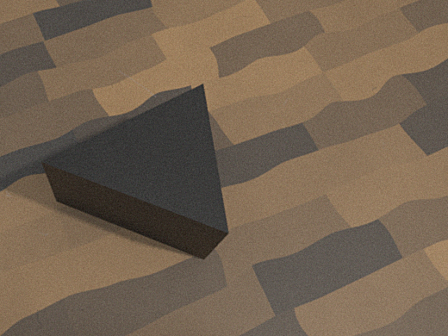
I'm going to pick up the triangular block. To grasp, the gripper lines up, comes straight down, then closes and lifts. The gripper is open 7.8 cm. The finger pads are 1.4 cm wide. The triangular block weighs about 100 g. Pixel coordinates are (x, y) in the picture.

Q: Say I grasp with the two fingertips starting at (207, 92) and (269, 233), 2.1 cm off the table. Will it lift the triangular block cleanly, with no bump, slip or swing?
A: No.
